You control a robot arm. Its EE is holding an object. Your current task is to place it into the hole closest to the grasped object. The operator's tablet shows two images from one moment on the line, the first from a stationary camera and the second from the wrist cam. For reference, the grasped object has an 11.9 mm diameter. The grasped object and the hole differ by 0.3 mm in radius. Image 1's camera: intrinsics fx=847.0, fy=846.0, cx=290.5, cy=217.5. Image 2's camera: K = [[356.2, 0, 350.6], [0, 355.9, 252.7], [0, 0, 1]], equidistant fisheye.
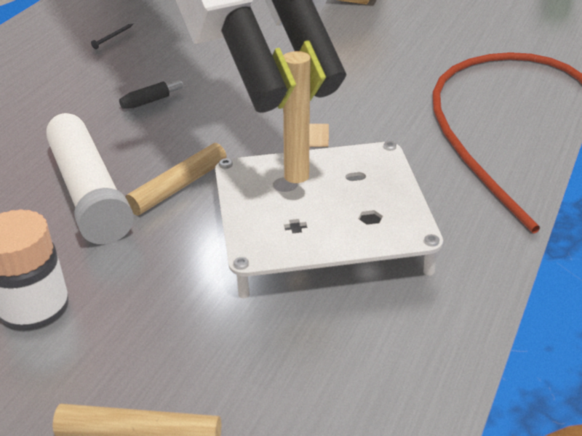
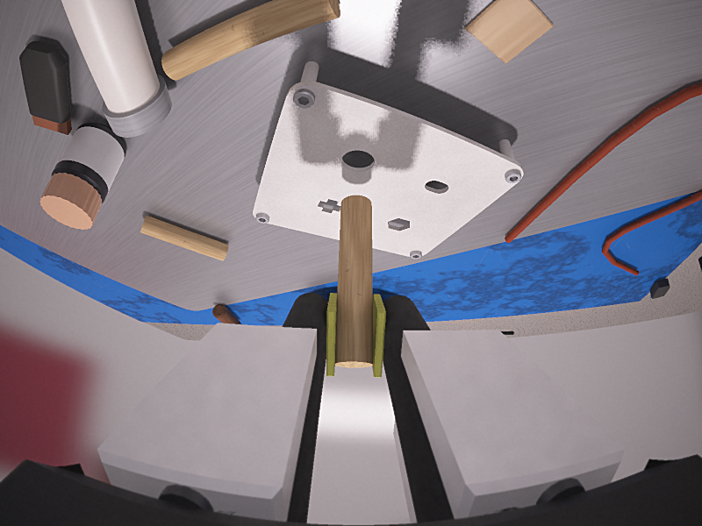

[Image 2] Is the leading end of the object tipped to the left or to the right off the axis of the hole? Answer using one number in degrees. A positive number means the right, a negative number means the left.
-2
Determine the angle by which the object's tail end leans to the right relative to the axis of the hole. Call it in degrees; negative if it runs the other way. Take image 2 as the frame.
2
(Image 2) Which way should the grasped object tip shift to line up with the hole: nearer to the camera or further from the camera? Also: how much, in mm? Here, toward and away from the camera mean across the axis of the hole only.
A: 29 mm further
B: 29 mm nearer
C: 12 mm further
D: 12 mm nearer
D
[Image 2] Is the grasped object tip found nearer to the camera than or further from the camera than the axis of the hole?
Further
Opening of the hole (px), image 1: (285, 184)
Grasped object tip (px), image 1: (296, 176)
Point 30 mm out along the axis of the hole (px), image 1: (283, 132)
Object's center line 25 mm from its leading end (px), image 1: (296, 129)
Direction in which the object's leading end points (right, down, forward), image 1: [0.01, 0.81, 0.59]
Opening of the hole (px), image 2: (358, 161)
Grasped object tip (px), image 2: (356, 204)
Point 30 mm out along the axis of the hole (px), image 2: (353, 230)
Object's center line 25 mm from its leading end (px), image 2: (355, 262)
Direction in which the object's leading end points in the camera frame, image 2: [0.02, -0.89, 0.46]
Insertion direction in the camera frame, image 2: [0.06, -0.89, 0.45]
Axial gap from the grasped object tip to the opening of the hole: 12 mm
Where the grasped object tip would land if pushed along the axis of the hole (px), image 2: (357, 180)
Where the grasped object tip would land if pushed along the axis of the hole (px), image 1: (297, 196)
